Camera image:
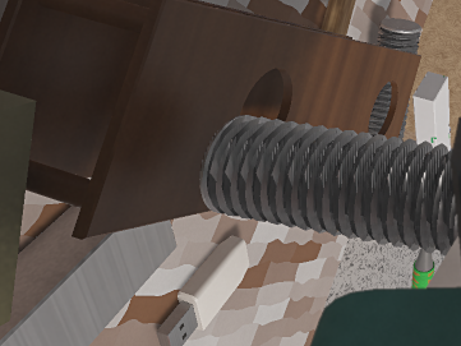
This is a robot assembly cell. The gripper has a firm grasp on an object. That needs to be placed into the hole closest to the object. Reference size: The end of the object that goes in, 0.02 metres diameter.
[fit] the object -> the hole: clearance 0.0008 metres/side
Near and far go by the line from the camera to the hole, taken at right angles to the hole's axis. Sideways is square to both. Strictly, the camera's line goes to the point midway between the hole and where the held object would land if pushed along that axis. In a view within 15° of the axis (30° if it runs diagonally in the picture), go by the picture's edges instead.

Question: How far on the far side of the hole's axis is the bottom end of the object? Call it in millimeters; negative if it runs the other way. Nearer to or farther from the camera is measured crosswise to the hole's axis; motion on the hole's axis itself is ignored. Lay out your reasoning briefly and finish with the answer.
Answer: Leading end at (231, 163), hole at (266, 112)
Gap along the axis ≈ 9.1 mm
Pushed straight in, it lands at (191, 151)
Its miss has a component of 53.5 px to the near side
Scale that way ≈ 2.42 px/mm
Offset = 53.5 / 2.42 = 22.1 mm
=> -22.1
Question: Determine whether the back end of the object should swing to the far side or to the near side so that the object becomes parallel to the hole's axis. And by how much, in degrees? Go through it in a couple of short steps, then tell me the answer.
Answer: If it were straight, the object would be seen about 61° from end-on
It's seen about 56° from end-on
Its back end leans 61 - 56 = 5° to the near side, so its leading end points to the far side
=> 5° to the far side
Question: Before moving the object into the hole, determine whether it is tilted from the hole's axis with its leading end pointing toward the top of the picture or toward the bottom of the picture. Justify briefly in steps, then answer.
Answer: Leading end at (231, 163)
30 mm back along its center line: (368, 186)
If it were straight, that would be at (367, 205)
The difference has a component of 18.8 px toward the top of the picture
At about 5.51 px/mm, that's 18.8 / 5.51 = 3.4 mm
Its back end leans asin(3.4 / 30) = 7° that way, so its leading end points toward the bottom of the picture
=> Down
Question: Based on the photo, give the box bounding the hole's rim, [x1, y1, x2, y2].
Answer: [236, 68, 292, 157]
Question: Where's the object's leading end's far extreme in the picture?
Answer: (256, 168)
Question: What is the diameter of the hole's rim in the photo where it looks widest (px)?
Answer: 95
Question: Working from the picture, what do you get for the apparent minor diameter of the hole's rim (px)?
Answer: 45
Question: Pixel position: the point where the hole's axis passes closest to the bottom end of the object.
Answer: (300, 122)
